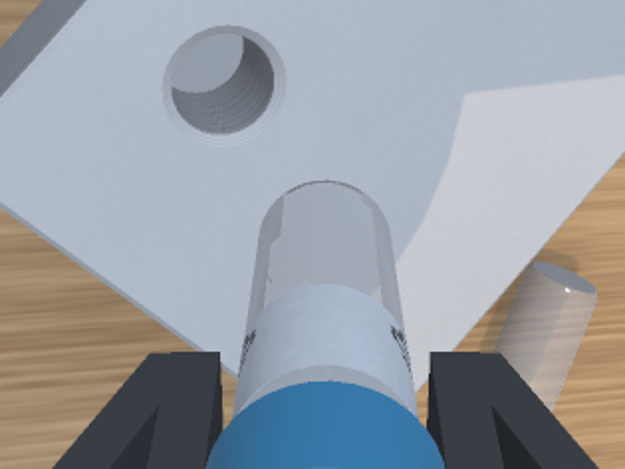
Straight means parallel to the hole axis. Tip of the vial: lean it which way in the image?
Left

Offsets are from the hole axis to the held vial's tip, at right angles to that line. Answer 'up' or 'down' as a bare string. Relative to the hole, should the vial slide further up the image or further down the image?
up

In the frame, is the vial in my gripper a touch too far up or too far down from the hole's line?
down

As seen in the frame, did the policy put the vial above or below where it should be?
Below
